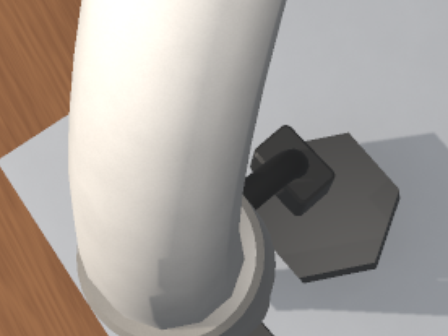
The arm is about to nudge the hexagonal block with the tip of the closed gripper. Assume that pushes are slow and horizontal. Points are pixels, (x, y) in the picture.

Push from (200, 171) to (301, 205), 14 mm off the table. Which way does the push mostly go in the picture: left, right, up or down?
right

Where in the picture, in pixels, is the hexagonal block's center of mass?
(325, 209)

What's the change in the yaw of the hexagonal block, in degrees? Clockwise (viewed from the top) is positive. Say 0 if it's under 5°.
0
